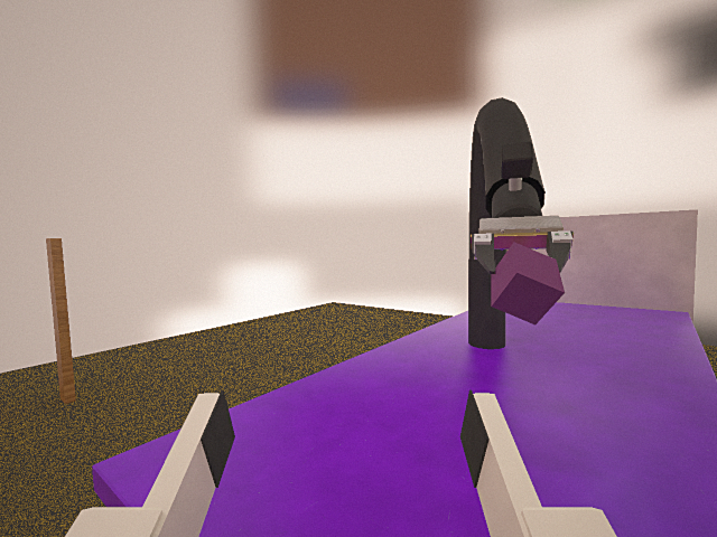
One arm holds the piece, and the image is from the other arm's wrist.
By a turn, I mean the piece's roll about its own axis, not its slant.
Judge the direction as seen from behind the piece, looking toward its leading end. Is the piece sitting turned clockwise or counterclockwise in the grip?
Counterclockwise
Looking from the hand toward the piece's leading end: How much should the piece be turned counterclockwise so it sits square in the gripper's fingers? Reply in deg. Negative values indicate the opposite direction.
-28
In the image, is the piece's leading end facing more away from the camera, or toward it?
Toward
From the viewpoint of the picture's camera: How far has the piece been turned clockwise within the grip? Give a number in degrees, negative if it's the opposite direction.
28
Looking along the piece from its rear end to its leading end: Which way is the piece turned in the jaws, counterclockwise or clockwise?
Counterclockwise
